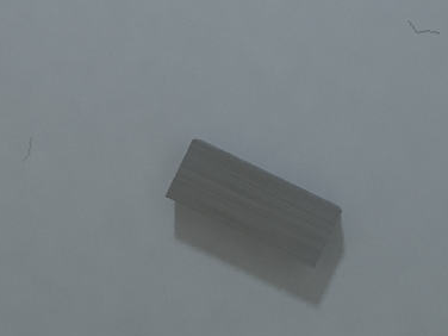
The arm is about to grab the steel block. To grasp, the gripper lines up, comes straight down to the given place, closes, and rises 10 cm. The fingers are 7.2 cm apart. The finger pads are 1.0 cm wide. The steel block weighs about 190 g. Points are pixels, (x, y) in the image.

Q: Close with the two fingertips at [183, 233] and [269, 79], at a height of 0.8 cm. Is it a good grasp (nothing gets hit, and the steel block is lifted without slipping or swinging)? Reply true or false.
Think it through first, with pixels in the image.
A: Way in: clear.
The fingers overlap it by 0.7 cm from their tips.
Width at the pads: 2.6 cm
Once gripped, the pads press on it about 5° from head-on.
Weight: about 190 g
Center of mass: [255, 201], 1.9 cm horizontally from the middle of where it's gripped
The pads can hold that.
Answer: true
